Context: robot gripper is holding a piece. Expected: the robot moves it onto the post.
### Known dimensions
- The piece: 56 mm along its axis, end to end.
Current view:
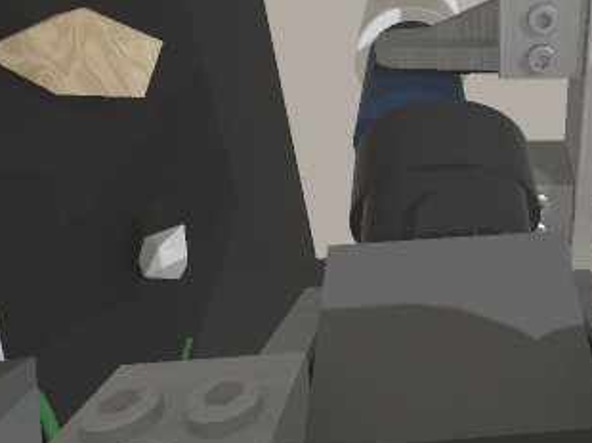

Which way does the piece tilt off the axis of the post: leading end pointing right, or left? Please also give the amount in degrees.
Right, 1 degree
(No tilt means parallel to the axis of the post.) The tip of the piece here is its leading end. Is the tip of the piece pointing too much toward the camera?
Yes
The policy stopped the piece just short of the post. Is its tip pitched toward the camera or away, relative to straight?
Its tip is pitched toward the camera.
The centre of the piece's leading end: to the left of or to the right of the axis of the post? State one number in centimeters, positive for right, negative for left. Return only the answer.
+0.5
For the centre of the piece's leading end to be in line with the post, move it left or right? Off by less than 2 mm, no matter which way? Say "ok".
Left
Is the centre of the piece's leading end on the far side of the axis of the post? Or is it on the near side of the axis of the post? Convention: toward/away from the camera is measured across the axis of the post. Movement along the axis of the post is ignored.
Near side
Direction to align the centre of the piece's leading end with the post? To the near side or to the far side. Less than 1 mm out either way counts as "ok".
Far side
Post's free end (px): (413, 143)
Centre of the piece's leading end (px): (442, 160)
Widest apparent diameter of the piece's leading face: 173 px
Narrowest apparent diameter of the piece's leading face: 112 px
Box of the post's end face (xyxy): [353, 89, 472, 192]
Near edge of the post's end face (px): (410, 89)
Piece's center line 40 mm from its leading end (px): (455, 400)
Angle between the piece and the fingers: 36 degrees
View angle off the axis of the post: 30 degrees
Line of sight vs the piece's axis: 50 degrees
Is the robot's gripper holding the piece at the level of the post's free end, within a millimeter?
No
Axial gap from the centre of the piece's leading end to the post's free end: 1.5 cm
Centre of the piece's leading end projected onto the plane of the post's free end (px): (438, 120)
